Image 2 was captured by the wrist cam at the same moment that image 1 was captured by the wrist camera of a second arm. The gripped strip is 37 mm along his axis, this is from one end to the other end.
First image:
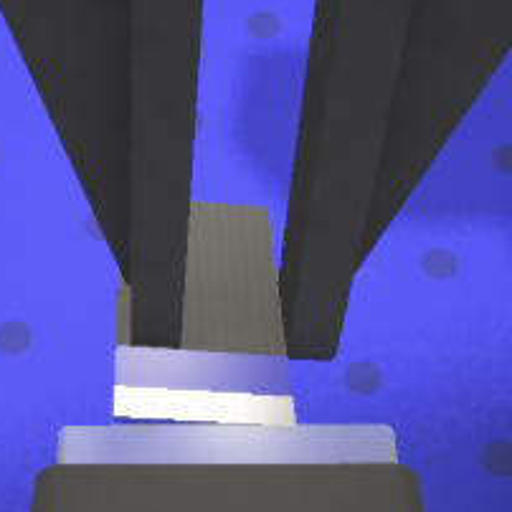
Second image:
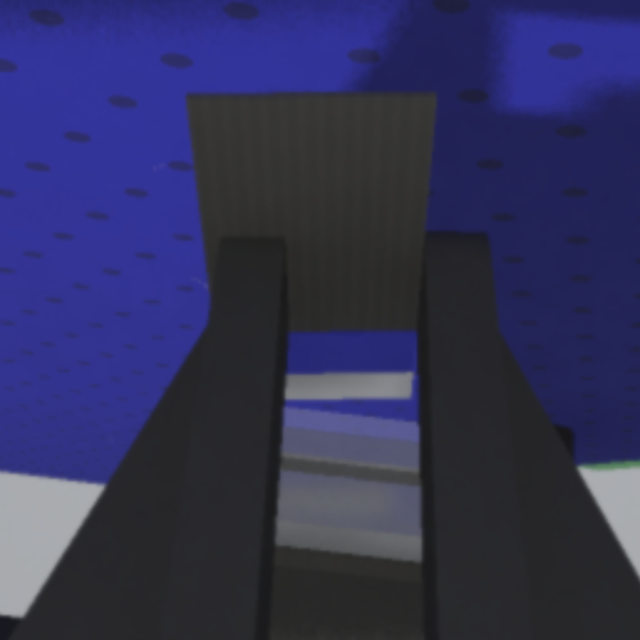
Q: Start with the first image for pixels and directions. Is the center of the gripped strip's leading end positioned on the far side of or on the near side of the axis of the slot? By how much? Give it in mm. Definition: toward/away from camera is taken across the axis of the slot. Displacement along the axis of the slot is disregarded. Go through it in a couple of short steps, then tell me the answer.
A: The first image: leading end at [205, 424], slot at [226, 474]
The second image: leading end at [316, 395], slot at [331, 467]
Let g be the gap along the axis, d the offset away from the first image's camera, and s the offset to the right in the first image
s ≈ -1.9 mm
In the first image it looks 4.7 mm out along the axis: 0.72 g - 0.7 d - 0.01 s = 4.7
In the second image it looks 6.2 mm out along the axis: 0.49 g + 0.87 d - 0.02 s = 6.2
Solving: g = 8.7 mm, d = 2.2 mm
=> Far side, 2.2 mm

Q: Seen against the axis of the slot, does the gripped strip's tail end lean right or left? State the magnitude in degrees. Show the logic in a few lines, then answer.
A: Leading end at [205, 424]
30 mm back along its center line: [196, 237]
If it were straight, that would be at [208, 237]
The difference has a component of 12.0 px left
At about 9.06 px/mm, that's 12.0 / 9.06 = 1.3 mm
Its tail end leans asin(1.3 / 30) = 2° that way, so its leading end points right
=> Left, 2°

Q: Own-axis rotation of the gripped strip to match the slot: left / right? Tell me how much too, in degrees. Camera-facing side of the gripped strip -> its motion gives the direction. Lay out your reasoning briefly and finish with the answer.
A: Across its leading end, its midline runs from [114, 418] to [295, 429]
Matched to the slot, that would run from [114, 427] to [296, 421]
So it's rolled about 7° right
=> Left, 7°

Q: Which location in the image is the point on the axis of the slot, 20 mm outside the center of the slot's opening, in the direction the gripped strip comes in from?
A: [226, 328]

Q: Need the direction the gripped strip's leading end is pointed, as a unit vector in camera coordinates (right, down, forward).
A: [0.05, 0.73, -0.68]

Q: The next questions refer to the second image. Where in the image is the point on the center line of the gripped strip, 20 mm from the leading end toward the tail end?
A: [314, 253]

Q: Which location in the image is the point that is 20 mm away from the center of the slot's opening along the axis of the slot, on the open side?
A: [341, 344]

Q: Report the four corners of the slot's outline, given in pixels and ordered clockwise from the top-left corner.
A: [240, 450], [423, 471], [422, 484], [238, 462]

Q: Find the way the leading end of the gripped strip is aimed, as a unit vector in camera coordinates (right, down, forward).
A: [-0.02, 0.70, 0.72]

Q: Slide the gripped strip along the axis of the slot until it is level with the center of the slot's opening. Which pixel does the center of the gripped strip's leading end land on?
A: [313, 444]

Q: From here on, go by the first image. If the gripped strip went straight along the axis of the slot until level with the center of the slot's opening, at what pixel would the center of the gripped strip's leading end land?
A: [204, 491]
